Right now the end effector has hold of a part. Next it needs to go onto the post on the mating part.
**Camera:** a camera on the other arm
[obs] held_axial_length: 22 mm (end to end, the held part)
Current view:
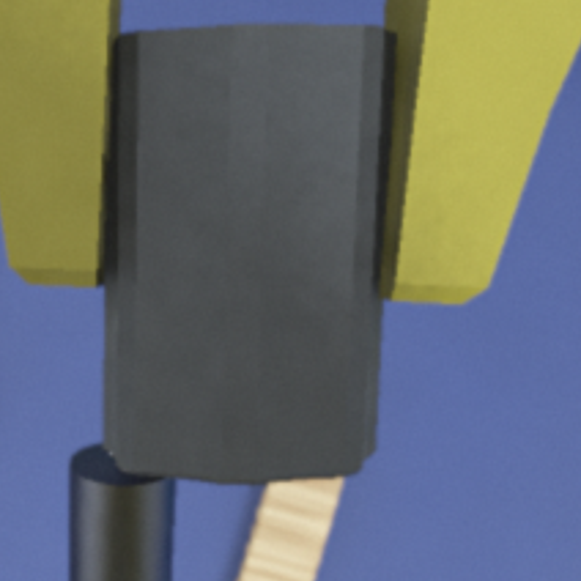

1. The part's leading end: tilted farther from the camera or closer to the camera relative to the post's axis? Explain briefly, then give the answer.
If it were straight, the part would be seen about 66° from end-on
It's seen about 79° from end-on
Its back end leans 79 - 66 = 13° farther from the camera, so its leading end points closer to the camera
Answer: closer

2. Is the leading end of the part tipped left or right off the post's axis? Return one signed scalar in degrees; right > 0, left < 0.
2

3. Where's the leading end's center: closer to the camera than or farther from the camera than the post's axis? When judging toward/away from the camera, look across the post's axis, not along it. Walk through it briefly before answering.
Leading end at (237, 458), post at (123, 462)
Gap along the axis ≈ 1.8 mm
Pushed straight on, it lands at (235, 487)
Its miss has a component of 19.7 px closer to the camera
Scale that way ≈ 7.33 px/mm
Offset = 19.7 / 7.33 = 2.7 mm
Answer: closer

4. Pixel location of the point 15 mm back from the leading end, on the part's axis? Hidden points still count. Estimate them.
(245, 182)

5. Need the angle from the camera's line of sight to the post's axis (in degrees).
65

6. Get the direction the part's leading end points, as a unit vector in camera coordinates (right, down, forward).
[0.01, 0.97, 0.25]

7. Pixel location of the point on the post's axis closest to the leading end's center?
(124, 434)
